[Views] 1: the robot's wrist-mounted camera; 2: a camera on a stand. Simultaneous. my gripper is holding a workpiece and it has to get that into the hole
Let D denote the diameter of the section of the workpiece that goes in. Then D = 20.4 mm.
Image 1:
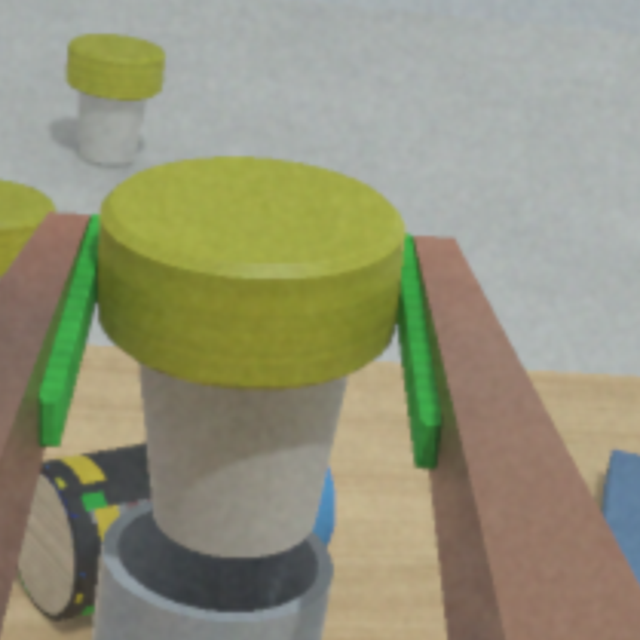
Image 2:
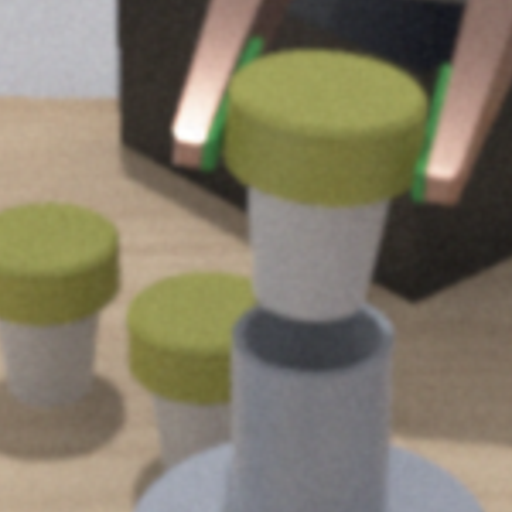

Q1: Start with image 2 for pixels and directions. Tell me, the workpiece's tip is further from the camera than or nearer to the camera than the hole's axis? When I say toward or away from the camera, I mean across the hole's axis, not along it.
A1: Further
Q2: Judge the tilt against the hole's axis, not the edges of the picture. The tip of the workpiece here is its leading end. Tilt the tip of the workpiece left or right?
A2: Right
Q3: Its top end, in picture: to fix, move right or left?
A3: left
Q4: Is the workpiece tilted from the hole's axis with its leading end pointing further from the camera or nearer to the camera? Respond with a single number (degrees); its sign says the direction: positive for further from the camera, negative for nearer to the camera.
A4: -1
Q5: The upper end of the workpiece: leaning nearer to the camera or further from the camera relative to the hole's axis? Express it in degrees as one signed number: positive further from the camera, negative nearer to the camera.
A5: +1
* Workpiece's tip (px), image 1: (234, 512)
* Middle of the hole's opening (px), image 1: (218, 554)
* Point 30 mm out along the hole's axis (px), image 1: (255, 289)
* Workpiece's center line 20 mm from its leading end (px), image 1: (245, 335)
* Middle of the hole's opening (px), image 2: (313, 334)
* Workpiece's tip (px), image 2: (308, 292)
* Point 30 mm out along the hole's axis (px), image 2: (316, 155)
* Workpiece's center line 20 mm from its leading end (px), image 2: (320, 172)
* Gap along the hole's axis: 6.2 mm
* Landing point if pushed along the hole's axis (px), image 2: (308, 328)
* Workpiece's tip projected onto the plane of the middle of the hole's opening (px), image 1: (227, 563)
